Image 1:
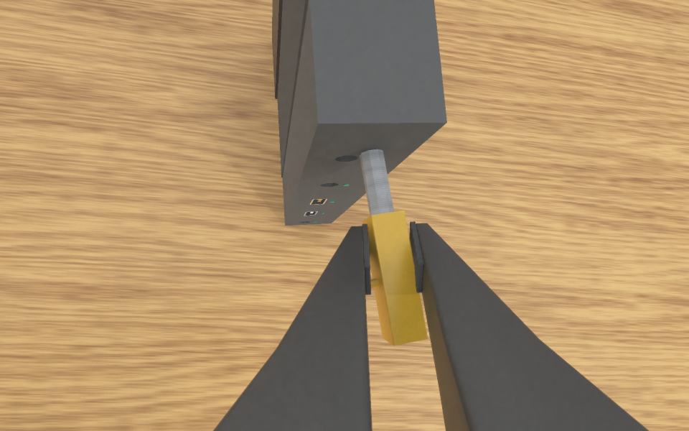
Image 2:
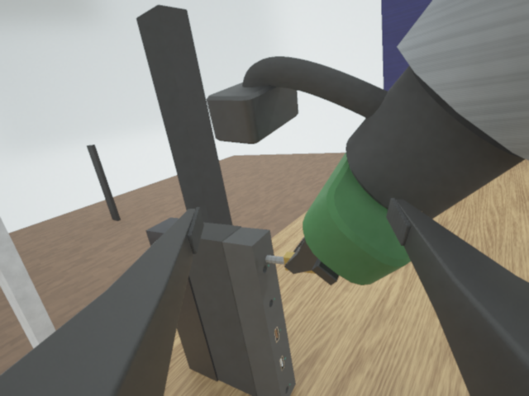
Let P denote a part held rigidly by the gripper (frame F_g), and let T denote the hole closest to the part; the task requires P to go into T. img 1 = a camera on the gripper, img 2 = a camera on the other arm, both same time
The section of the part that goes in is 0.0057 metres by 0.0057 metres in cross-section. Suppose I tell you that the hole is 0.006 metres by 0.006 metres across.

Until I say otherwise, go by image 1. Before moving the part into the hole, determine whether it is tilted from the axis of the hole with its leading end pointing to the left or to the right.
Left
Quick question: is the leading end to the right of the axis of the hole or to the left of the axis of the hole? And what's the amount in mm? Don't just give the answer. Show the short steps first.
Leading end at [371, 152], hole at [346, 158]
Gap along the axis ≈ 0.4 mm
Pushed straight in, it lands at [370, 151]
Its miss has a component of 24.7 px to the right
Scale that way ≈ 3.82 px/mm
Offset = 24.7 / 3.82 = 6.5 mm
=> Right, 6.5 mm
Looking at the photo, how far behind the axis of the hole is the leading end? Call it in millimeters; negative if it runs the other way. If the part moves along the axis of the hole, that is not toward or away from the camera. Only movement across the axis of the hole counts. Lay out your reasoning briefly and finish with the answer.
Image 1: leading end at [371, 152], hole at [346, 158]
Image 2: leading end at [267, 258], hole at [264, 269]
Let g be the gap along the axis, d the offset away from image 1's camera, and s the offset to the right in image 1
s ≈ 6.5 mm
In image 1 it looks -1.0 mm out along the axis: 0.97 g + 0.26 d - 0.01 s = -1.0
In image 2 it looks -8.4 mm across the axis (down is positive): 0.63 d - 0.77 s = -8.4
Solving: g = 0.5 mm, d = -5.4 mm
=> -5.4
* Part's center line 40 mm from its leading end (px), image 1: [399, 310]
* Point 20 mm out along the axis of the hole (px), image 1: [352, 232]
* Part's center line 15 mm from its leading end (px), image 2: [284, 260]
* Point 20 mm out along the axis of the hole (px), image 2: [287, 273]
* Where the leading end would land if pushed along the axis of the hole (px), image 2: [266, 258]
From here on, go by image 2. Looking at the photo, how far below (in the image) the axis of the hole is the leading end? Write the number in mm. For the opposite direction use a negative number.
-8.4
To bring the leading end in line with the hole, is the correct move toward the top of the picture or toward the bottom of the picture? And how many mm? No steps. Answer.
Down, 8.4 mm
